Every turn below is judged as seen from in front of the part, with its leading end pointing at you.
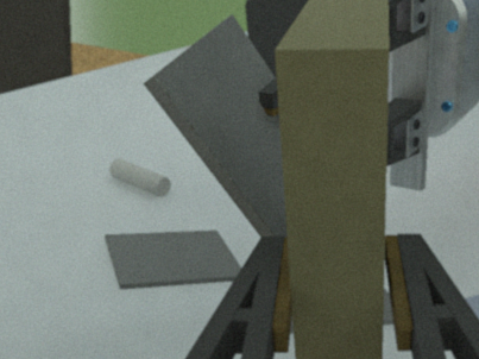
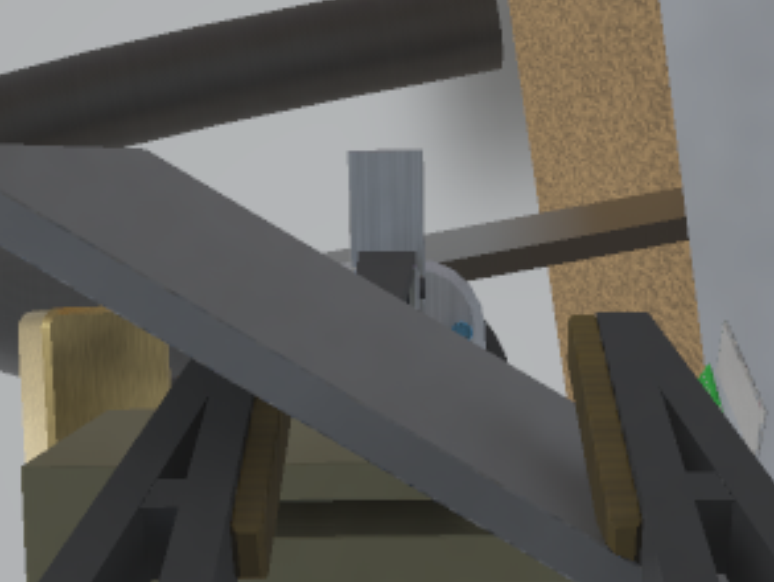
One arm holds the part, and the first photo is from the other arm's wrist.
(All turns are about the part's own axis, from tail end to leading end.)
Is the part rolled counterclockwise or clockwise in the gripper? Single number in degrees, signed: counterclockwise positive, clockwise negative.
32
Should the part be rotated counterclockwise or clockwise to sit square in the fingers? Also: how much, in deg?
32° clockwise
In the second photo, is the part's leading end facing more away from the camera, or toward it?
away
